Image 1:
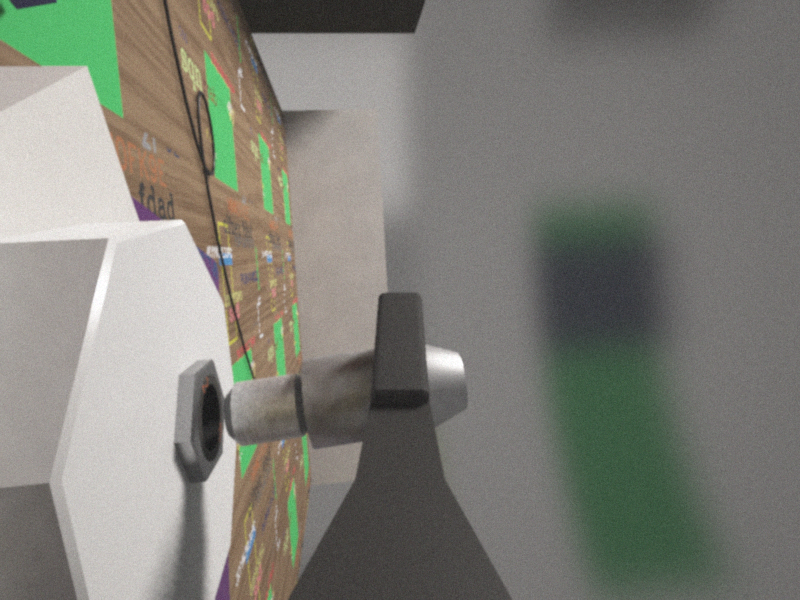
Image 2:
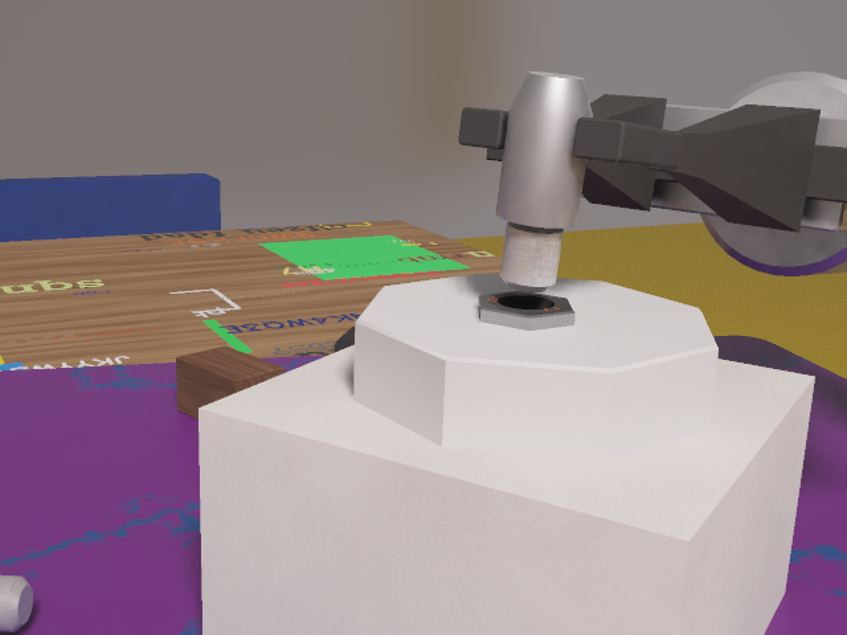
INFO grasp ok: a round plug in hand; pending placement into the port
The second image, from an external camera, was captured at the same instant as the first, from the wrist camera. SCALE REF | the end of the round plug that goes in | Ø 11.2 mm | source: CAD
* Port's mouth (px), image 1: (211, 417)
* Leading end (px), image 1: (230, 415)
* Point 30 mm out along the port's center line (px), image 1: (381, 402)
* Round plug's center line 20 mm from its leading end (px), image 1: (343, 398)
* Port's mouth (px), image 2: (525, 302)
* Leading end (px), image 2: (526, 286)
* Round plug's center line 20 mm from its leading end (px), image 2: (540, 188)
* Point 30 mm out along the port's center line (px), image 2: (535, 152)
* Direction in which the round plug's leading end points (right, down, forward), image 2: [-0.10, 0.95, 0.30]
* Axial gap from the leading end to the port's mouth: 3.3 mm
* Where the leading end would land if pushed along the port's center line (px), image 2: (525, 302)
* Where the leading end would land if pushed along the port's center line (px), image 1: (211, 417)
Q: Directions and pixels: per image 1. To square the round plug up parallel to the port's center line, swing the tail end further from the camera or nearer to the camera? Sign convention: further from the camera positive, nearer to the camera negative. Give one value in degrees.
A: 3
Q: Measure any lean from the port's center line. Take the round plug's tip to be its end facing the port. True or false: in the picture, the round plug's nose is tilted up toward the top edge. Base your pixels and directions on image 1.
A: False
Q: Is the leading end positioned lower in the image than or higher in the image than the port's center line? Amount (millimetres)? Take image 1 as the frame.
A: 0.0 mm
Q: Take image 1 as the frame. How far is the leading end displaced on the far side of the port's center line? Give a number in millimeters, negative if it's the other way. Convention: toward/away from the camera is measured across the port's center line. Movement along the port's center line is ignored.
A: 0.1
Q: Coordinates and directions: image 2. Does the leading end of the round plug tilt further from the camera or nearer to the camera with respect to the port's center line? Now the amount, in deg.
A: 2° further
